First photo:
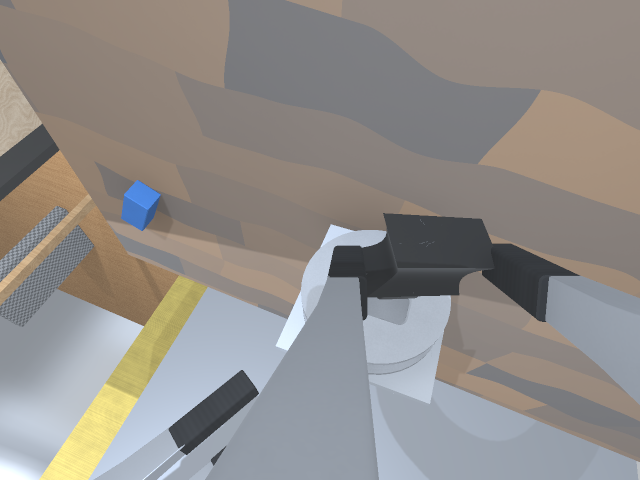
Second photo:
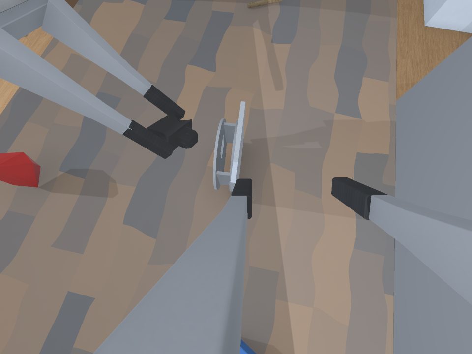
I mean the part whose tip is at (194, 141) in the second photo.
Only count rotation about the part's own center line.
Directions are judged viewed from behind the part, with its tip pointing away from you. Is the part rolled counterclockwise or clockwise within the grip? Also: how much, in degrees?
counterclockwise, 10.4°
